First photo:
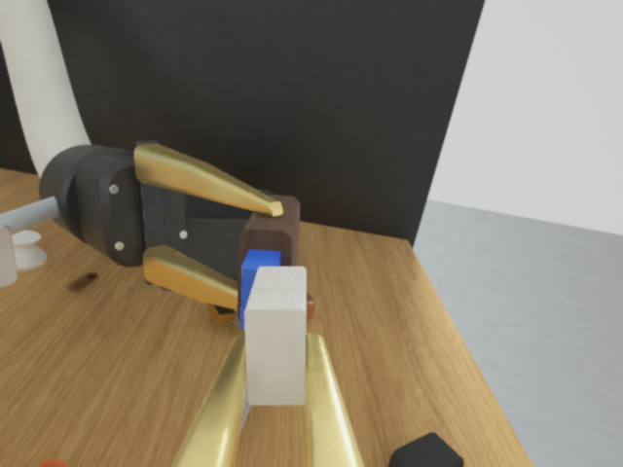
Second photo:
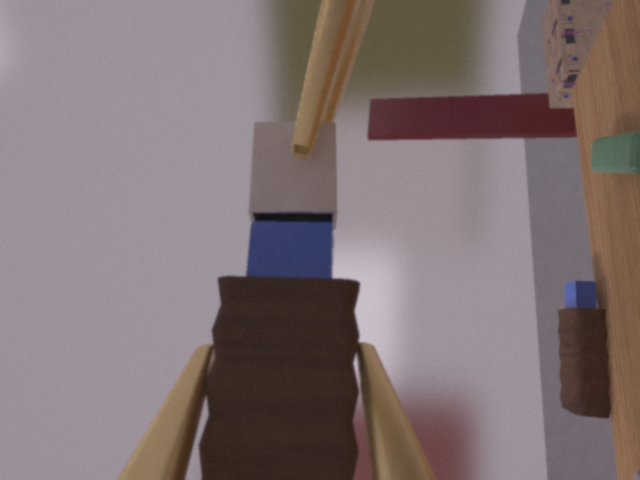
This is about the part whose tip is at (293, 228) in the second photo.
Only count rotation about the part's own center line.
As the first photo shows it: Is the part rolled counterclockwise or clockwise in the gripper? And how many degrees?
Clockwise, 4°
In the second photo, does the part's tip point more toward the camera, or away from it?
Away
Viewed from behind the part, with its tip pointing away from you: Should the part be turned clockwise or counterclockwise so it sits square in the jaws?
Clockwise
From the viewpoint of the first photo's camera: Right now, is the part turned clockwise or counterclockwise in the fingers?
Clockwise
